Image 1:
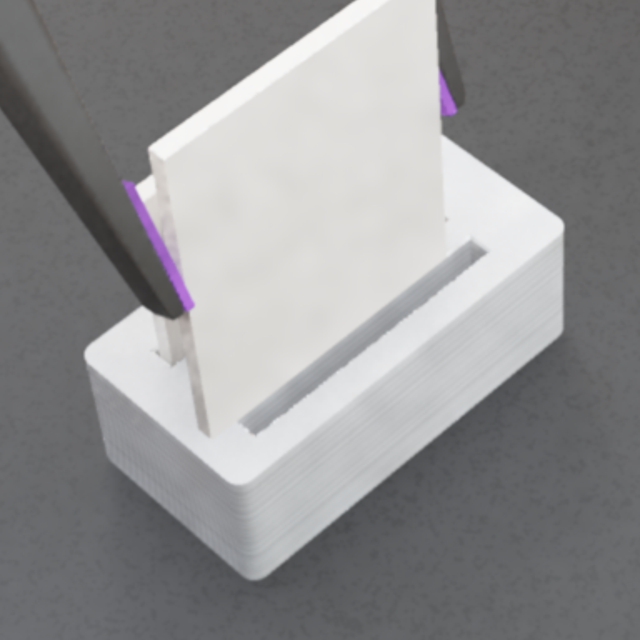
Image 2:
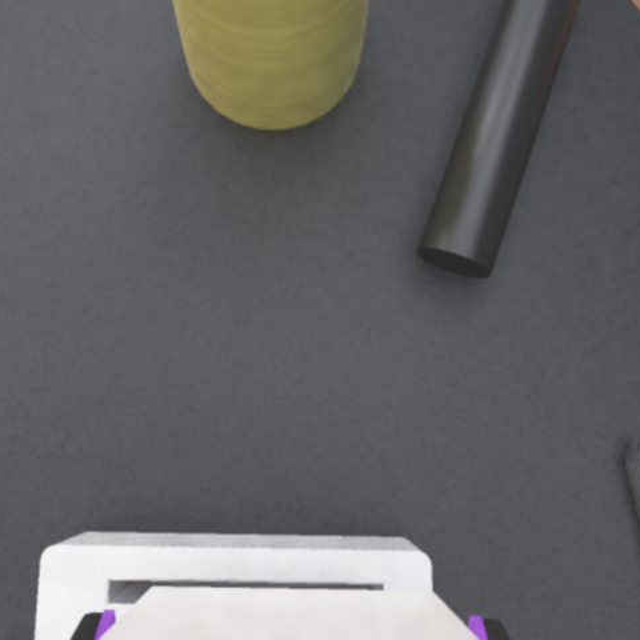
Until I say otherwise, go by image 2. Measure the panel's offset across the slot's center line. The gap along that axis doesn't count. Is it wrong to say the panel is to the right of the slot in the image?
No
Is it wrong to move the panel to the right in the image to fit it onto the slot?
Yes
